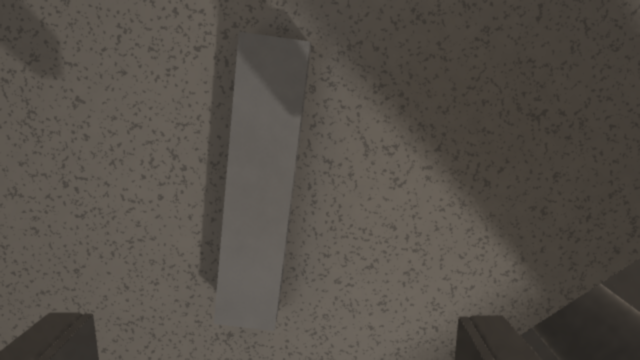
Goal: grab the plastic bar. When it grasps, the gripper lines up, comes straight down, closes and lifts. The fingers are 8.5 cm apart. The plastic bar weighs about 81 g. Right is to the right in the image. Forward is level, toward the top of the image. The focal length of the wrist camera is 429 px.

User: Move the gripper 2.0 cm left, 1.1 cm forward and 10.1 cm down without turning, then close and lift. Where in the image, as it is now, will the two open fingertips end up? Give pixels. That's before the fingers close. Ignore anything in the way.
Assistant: (162, 190) and (346, 191)

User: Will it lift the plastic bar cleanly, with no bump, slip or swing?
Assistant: Yes
